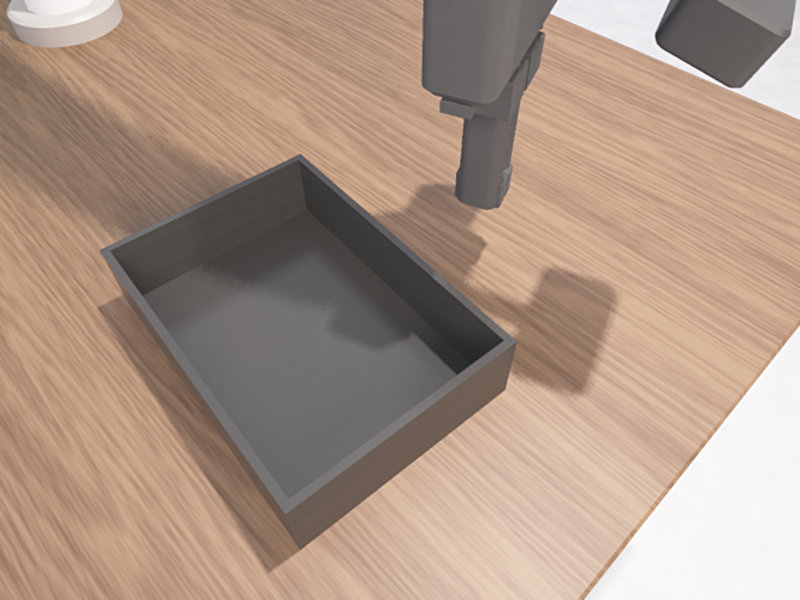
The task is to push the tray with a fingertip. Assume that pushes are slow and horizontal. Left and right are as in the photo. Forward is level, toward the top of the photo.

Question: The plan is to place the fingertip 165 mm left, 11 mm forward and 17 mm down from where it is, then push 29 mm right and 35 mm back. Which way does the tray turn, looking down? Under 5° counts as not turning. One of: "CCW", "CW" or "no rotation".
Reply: no rotation
